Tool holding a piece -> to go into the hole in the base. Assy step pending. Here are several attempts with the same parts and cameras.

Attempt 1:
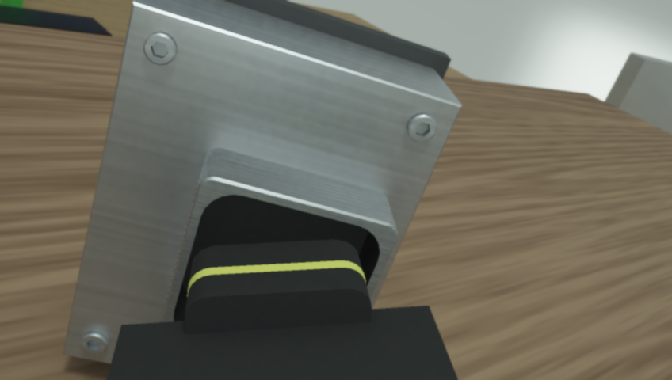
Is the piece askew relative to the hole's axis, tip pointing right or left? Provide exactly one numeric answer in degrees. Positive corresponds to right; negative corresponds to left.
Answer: -2
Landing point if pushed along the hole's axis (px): x=277, y=298

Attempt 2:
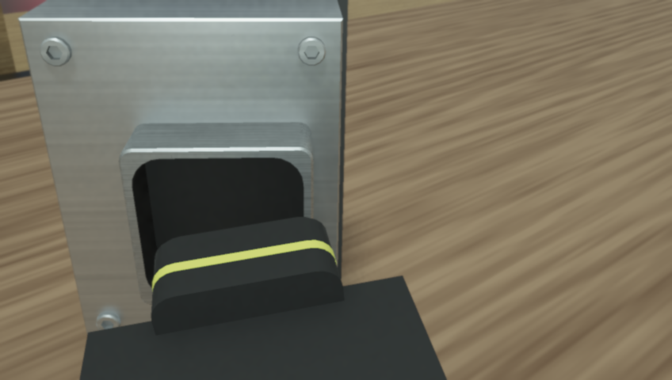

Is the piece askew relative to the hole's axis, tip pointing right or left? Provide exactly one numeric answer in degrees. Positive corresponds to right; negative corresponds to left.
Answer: -8
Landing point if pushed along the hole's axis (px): x=255, y=235

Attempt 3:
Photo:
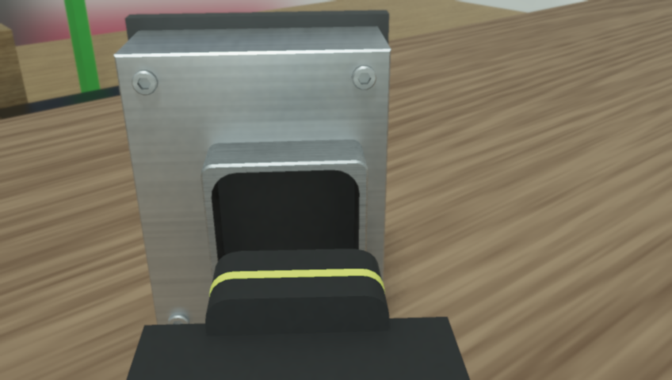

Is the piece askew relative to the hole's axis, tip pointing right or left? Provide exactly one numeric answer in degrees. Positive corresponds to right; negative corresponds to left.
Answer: 0
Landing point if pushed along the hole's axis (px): x=296, y=231
